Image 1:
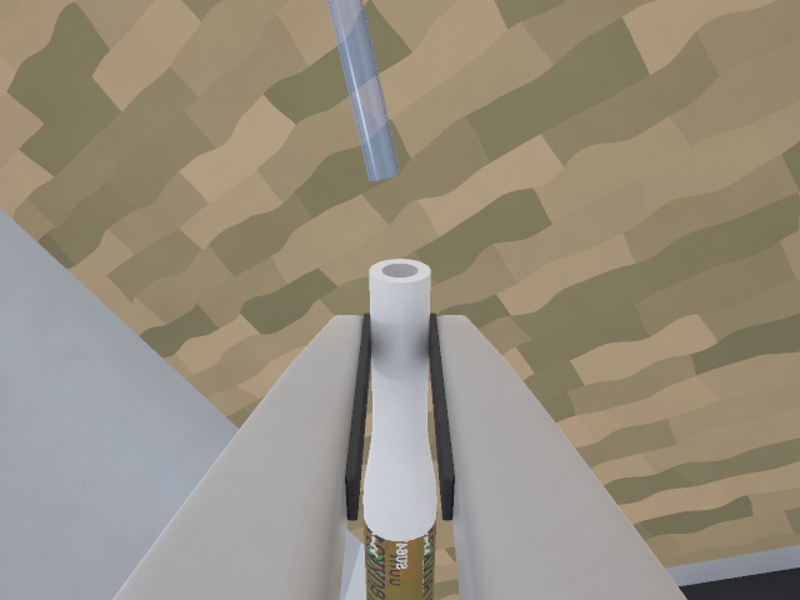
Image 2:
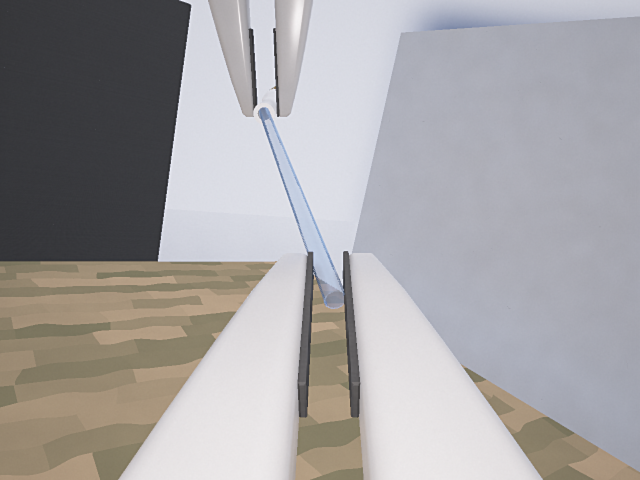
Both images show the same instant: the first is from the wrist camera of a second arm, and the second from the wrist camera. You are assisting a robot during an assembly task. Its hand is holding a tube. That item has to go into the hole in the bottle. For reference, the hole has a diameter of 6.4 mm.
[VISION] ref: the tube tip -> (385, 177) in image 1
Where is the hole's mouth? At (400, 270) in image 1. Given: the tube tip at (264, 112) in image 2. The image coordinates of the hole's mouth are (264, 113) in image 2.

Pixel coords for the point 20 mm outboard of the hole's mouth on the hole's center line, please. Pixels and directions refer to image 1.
(400, 154)
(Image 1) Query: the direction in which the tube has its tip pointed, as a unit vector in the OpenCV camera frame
[0.22, 0.94, 0.27]
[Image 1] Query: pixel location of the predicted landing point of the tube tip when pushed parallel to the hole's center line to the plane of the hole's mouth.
(386, 276)
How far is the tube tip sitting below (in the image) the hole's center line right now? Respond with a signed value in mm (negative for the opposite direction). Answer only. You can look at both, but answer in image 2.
-2.8
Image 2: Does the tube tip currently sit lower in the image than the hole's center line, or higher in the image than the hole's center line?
Higher
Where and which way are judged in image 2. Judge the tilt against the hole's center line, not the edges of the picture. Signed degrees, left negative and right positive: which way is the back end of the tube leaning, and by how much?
+13°
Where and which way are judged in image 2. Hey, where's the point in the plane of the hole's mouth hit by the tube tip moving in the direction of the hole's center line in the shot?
(268, 108)
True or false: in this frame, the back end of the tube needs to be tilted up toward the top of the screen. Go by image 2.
True
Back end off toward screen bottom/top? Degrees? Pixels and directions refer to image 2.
Toward screen bottom, 9°
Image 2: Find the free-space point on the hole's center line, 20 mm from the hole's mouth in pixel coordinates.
(258, 119)
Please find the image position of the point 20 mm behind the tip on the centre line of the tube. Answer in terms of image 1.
(354, 43)
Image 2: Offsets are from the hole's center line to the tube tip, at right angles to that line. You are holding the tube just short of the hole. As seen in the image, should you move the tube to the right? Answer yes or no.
No
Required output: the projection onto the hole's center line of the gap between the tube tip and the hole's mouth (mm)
17.0 mm
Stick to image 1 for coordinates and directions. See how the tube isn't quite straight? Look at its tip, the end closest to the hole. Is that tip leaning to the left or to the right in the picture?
Right
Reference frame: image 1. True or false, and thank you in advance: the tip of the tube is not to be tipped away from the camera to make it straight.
False
